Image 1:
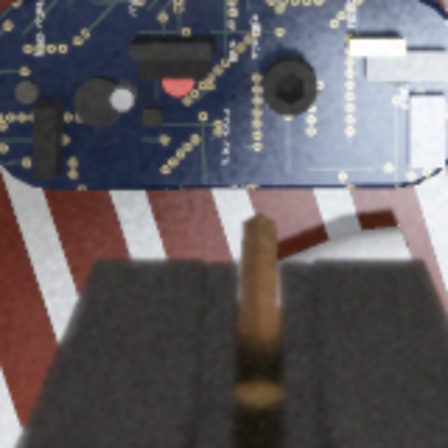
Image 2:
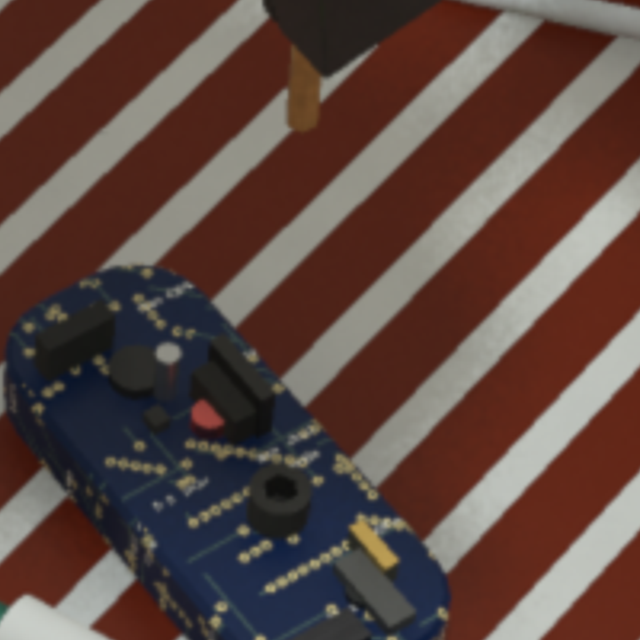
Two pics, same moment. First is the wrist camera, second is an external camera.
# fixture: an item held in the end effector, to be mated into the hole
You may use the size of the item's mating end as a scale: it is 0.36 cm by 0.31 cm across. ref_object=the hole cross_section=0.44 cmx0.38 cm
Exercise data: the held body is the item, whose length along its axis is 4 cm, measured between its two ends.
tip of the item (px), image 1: (259, 230)
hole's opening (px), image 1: (290, 89)
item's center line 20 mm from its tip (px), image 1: (259, 313)
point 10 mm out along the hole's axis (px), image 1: (290, 104)
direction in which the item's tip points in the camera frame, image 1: [0.00, -0.13, 0.99]
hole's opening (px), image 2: (280, 488)
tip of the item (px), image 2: (301, 120)
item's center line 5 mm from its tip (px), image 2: (304, 89)
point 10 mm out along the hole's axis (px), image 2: (287, 438)
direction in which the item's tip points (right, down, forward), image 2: [0.04, 0.48, 0.88]
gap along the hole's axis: 63 mm
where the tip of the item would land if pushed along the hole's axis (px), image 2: (258, 473)
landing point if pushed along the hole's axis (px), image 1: (265, 96)

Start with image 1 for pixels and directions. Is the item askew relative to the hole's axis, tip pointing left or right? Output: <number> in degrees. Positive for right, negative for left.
-1

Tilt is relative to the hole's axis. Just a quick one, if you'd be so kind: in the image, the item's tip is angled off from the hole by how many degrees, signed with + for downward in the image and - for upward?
-2°

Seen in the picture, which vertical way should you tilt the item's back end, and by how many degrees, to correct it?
Up, 2°

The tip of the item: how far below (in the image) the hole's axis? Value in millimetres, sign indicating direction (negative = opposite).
1

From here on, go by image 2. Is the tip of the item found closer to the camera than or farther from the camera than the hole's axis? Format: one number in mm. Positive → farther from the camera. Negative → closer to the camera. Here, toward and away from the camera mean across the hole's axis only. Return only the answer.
2

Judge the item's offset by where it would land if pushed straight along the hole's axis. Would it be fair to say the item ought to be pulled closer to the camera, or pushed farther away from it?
pulled
